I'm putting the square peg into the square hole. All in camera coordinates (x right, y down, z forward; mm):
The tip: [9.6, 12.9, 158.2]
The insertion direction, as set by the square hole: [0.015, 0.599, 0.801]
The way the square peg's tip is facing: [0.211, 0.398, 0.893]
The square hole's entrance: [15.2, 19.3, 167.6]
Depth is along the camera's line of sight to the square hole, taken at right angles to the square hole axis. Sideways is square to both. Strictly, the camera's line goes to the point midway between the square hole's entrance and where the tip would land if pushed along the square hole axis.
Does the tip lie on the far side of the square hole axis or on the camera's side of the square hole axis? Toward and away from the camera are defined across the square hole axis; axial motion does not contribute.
camera's side

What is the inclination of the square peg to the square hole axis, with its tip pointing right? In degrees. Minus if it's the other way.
10

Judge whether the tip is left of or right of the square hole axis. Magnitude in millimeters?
5.4 mm left

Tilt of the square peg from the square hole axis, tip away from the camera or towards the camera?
away
